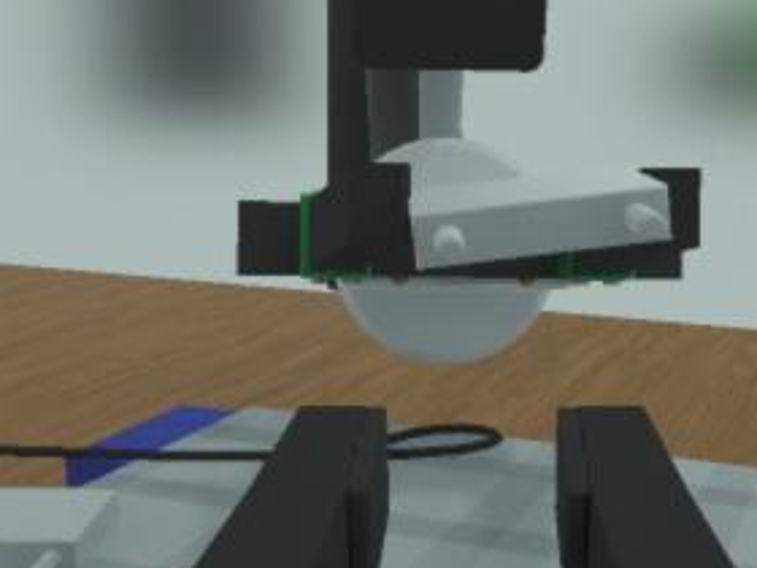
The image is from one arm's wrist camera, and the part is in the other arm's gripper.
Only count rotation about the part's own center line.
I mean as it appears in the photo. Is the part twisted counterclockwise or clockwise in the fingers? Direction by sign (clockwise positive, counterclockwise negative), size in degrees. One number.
-8

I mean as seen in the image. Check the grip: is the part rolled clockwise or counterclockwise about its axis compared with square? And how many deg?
Counterclockwise, 8°

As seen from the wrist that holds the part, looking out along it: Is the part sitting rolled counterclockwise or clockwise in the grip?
Clockwise
